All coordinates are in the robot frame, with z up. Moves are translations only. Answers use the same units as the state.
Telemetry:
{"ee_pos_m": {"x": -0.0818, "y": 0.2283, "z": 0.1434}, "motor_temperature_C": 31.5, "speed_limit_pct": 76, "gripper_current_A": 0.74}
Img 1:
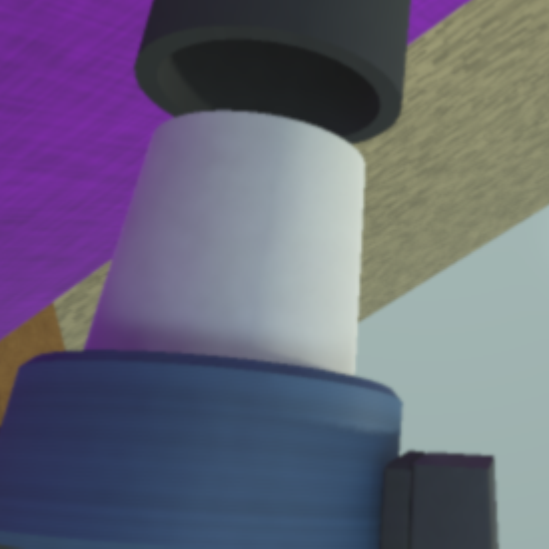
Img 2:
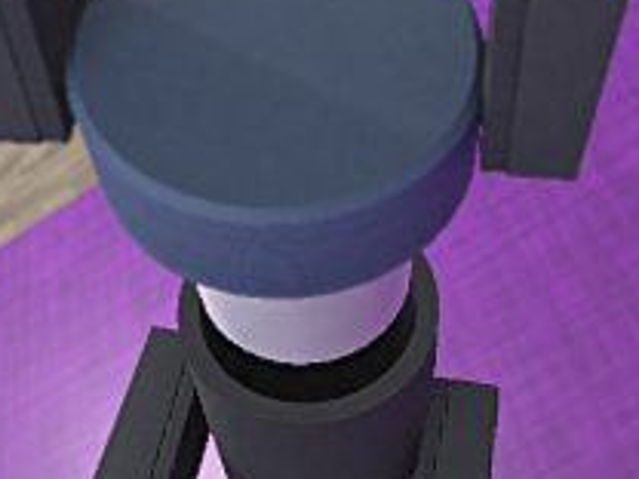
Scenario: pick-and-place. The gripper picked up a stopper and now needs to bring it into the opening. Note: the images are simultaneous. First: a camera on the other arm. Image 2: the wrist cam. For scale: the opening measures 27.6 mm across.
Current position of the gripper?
{"x": -0.0818, "y": 0.2283, "z": 0.1434}

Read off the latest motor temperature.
31.5 C
